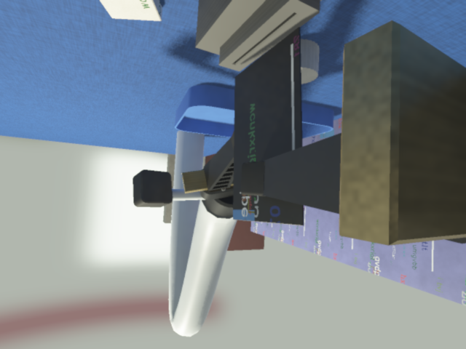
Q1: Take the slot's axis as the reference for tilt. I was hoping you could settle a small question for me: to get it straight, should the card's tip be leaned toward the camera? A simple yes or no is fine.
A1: Yes
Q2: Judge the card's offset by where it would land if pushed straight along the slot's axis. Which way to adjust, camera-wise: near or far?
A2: Near.
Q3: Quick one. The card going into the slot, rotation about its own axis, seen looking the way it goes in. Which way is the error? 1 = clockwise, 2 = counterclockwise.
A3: 1
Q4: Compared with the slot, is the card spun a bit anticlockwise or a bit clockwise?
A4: clockwise
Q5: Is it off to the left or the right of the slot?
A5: right
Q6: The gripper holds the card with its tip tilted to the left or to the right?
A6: The tip is tilted to the left.
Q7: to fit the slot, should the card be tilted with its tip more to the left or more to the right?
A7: right
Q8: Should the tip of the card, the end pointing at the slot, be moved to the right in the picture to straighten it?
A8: Yes
